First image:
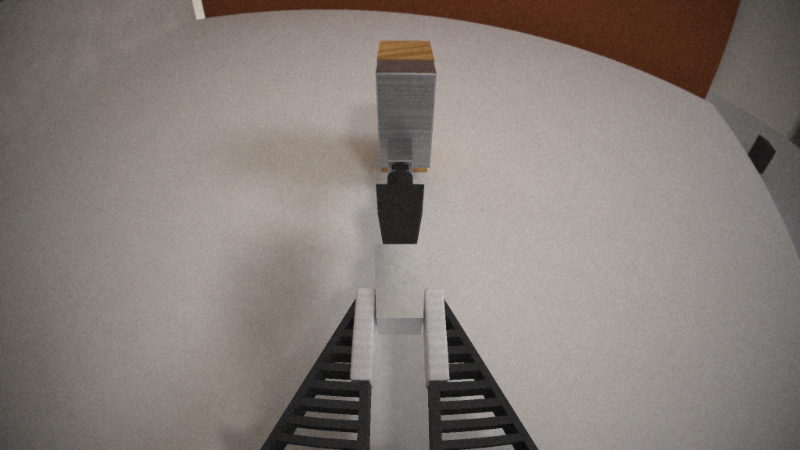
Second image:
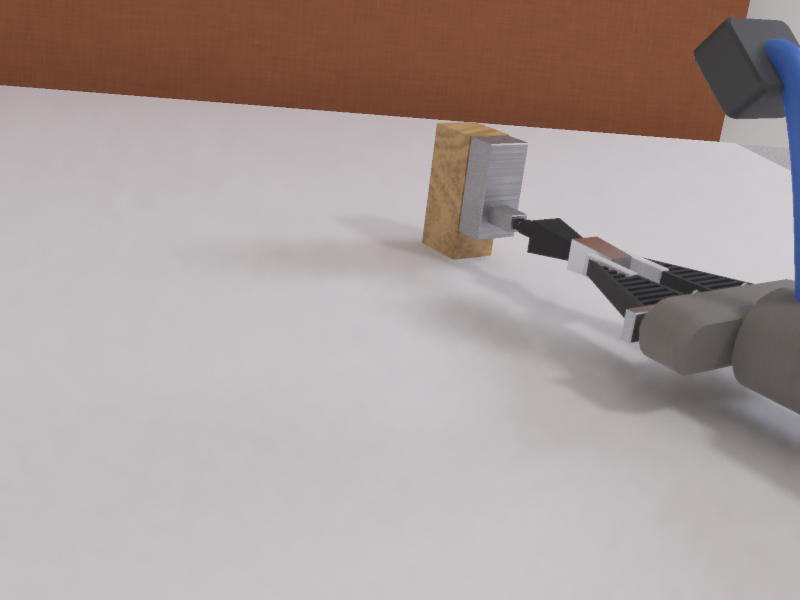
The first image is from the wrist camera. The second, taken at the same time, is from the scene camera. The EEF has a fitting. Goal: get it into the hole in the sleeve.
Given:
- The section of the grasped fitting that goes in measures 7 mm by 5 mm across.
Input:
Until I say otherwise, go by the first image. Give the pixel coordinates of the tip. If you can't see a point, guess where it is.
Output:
(400, 170)
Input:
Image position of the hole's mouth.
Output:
(400, 169)
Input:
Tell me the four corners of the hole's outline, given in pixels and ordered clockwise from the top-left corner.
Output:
(391, 164), (408, 164), (408, 174), (391, 174)
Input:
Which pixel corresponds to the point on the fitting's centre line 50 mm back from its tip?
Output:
(399, 256)
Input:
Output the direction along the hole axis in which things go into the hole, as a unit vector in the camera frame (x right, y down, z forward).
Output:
[0.00, -0.75, 0.66]
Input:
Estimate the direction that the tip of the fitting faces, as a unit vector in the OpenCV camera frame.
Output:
[0.00, -0.75, 0.66]
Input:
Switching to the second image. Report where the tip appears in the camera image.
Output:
(519, 224)
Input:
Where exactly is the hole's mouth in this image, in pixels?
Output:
(518, 223)
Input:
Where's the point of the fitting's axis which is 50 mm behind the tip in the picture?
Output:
(580, 252)
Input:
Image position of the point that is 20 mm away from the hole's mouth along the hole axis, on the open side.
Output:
(542, 234)
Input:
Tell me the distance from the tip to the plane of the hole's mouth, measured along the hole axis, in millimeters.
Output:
0.7 mm
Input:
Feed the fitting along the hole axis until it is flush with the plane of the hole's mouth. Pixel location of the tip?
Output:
(518, 223)
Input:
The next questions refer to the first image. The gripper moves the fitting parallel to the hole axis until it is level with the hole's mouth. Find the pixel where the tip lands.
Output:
(400, 169)
